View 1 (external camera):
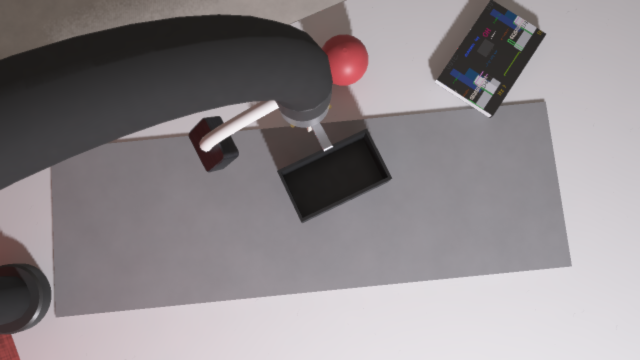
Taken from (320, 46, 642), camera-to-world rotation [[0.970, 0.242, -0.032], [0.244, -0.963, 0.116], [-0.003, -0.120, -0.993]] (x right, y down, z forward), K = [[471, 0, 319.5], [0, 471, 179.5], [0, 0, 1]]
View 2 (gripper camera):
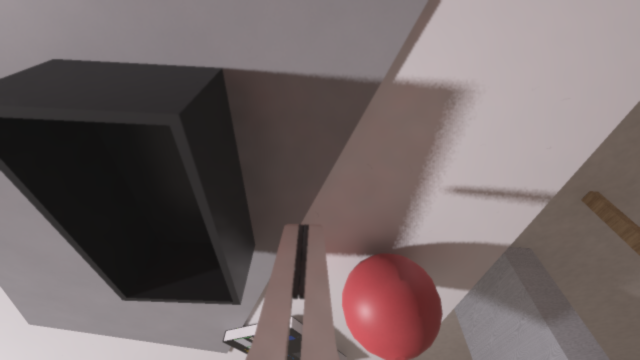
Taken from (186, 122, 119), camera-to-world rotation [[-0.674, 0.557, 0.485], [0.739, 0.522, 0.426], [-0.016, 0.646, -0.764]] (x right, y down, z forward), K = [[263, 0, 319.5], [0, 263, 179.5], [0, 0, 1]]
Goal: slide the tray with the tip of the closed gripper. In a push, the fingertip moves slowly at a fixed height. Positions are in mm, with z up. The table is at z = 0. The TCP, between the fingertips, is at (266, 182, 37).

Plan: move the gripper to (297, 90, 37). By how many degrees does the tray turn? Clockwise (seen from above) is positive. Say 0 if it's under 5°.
-41

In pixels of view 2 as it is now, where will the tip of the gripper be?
(73, 159)

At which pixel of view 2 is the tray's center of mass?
(168, 197)

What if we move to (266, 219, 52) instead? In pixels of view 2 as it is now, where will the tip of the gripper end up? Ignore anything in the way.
(358, 282)

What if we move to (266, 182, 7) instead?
(307, 185)

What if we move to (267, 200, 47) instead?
(329, 260)
